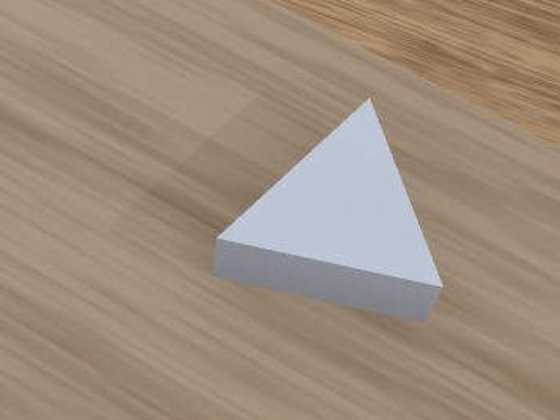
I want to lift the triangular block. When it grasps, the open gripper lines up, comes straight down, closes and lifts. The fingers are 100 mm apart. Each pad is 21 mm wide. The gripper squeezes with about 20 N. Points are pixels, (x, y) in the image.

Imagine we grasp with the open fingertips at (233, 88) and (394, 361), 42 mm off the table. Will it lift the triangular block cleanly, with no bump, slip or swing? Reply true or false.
false
